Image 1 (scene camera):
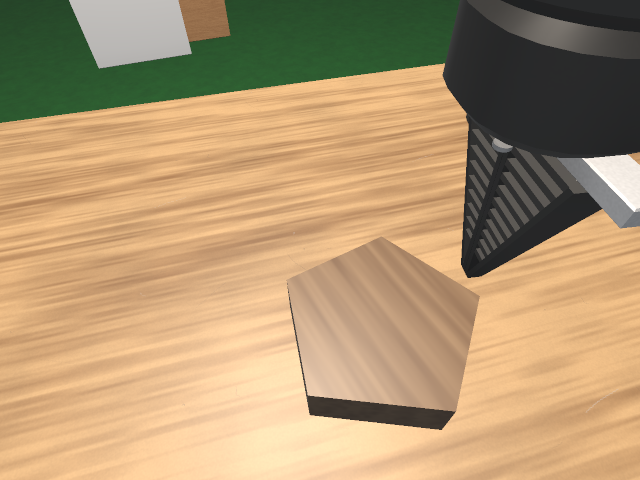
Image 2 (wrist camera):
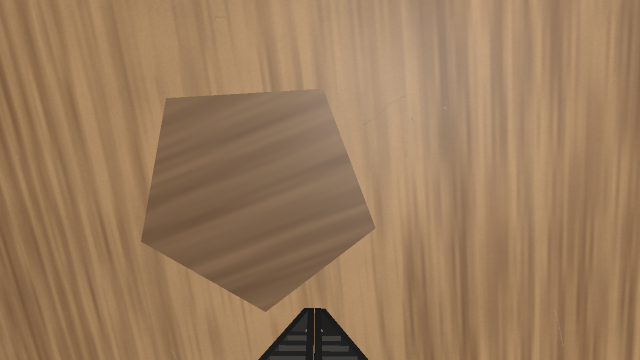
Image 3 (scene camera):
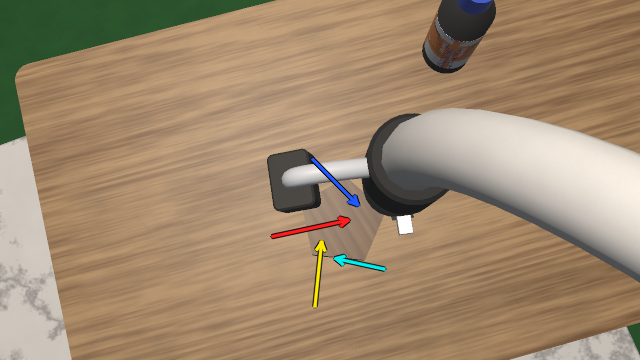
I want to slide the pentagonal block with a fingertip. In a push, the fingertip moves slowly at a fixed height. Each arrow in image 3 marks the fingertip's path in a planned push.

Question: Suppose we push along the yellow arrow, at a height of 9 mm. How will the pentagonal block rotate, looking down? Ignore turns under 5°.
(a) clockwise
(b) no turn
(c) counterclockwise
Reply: a
